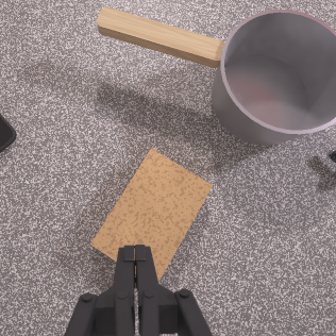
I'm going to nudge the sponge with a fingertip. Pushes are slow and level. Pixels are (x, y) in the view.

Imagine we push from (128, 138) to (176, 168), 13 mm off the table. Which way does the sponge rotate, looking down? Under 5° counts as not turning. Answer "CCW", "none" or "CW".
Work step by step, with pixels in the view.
In the view, it goes mostly right.
The center of mass is at (152, 214).
The push's line passes above the center of mass.
Pushing right, above the center of mass, turns it clockwise.
Answer: CW
